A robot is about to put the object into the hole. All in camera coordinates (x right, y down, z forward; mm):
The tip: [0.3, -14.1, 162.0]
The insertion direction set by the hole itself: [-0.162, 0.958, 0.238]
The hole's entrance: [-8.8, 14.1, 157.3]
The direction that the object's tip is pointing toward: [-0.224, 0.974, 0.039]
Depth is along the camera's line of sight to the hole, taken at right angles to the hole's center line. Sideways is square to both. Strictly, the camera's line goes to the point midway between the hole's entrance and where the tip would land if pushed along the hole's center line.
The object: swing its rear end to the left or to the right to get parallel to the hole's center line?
Left
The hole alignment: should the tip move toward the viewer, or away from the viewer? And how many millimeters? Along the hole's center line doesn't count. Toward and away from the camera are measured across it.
11.4 mm toward
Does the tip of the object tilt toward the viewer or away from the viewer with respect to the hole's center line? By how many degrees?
11.4° toward
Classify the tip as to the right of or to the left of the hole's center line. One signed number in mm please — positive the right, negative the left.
+4.6
